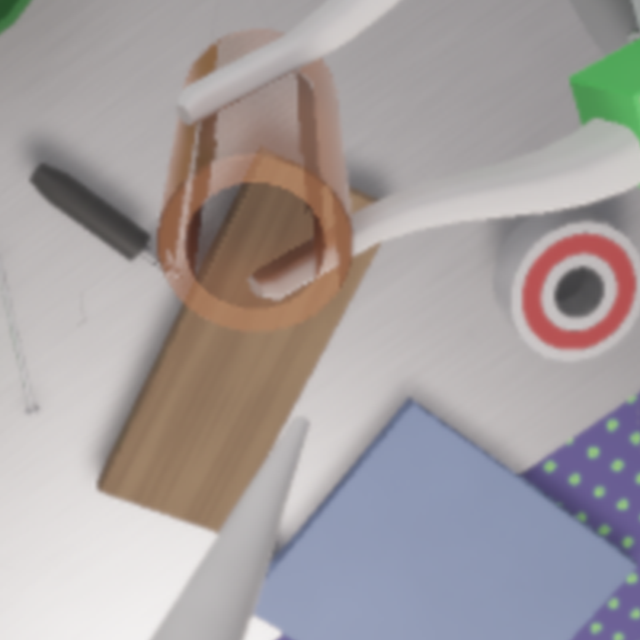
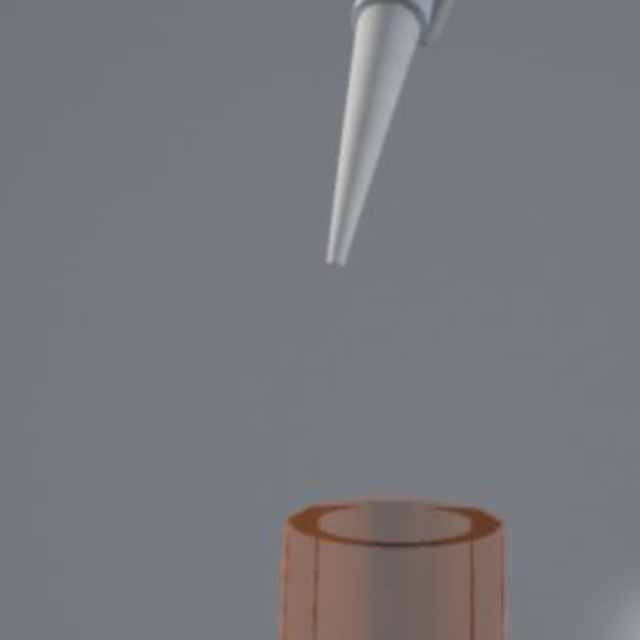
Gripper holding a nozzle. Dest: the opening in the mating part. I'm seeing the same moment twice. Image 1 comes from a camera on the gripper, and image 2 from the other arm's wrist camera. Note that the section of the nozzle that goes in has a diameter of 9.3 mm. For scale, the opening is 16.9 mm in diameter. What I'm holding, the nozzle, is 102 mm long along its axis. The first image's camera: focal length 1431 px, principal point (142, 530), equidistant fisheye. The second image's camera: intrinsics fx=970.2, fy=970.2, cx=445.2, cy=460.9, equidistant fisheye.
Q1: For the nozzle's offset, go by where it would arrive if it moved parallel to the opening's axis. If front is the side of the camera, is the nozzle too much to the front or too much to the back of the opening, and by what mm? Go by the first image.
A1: Too much to the back, 6.1 mm.

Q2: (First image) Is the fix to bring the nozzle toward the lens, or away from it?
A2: Toward the lens, 6.1 mm.

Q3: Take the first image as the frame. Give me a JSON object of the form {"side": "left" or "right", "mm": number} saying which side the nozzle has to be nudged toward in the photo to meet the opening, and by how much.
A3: {"side": "left", "mm": 5.3}

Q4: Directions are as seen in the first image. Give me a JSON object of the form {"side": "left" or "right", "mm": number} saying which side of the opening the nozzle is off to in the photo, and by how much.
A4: {"side": "right", "mm": 5.3}

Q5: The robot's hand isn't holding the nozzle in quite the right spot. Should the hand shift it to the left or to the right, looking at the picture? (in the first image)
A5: It should shift it to the left.

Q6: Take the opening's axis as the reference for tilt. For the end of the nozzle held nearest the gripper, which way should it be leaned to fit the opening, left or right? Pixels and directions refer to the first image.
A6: right
